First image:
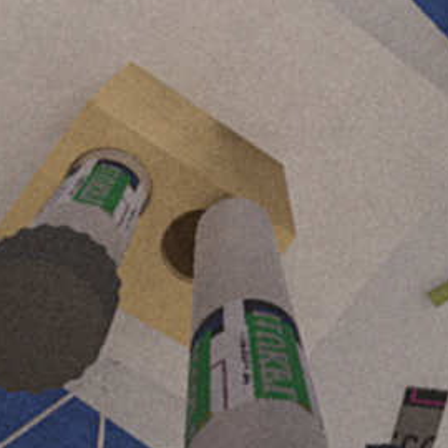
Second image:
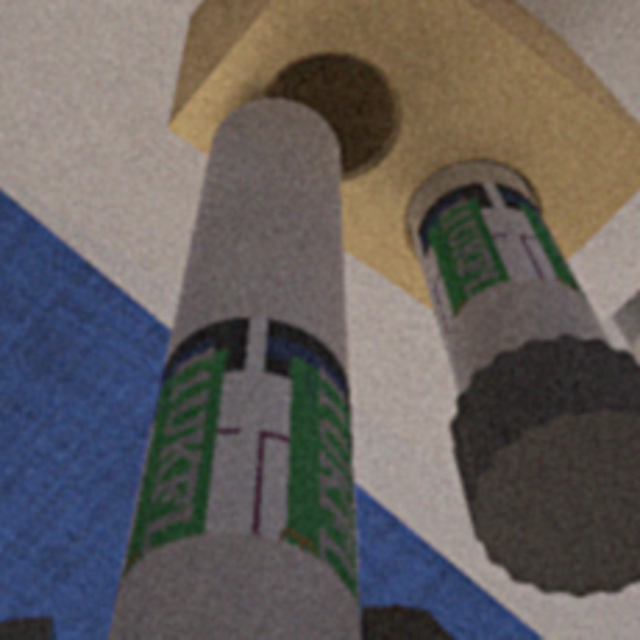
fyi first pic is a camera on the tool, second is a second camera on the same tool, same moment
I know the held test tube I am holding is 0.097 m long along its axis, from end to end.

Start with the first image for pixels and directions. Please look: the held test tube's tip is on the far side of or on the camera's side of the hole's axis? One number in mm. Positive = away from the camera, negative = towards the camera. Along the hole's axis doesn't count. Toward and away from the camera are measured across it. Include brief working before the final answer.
The first image: tip at (234, 232), hole at (203, 247)
The second image: tip at (274, 153), hole at (329, 118)
Let g be the gap along the axis, d the offset away from the first image's camera, and s the offset to the right in the first image
s ≈ 7.8 mm
In the first image it looks -4.5 mm out along the axis: 0.5 g + 0.87 d - 0.04 s = -4.5
In the second image it looks 3.8 mm out along the axis: 0.44 g - 0.86 d - 0.26 s = 3.8
Solving: g = 1.8 mm, d = -5.9 mm
So: -5.9
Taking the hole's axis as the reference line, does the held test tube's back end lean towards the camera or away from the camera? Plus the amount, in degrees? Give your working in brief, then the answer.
If it were straight, the held test tube would be seen about 28° from end-on
It's seen about 25° from end-on
Its back end leans 28 - 25 = 3° towards the camera, so its tip points away from the camera
So: towards, 3°
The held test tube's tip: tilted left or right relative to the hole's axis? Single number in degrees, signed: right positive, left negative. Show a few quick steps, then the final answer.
Tip at (234, 232)
50 mm back along its center line: (247, 359)
If it were straight, that would be at (229, 375)
The difference has a component of 15.9 px right
At about 5.78 px/mm, that's 15.9 / 5.78 = 2.8 mm
Its back end leans asin(2.8 / 50) = 3° that way, so its tip points left
So: -3
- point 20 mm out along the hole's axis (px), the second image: (341, 185)
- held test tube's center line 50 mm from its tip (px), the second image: (253, 410)
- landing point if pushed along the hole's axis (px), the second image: (274, 147)
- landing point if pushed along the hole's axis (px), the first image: (234, 229)
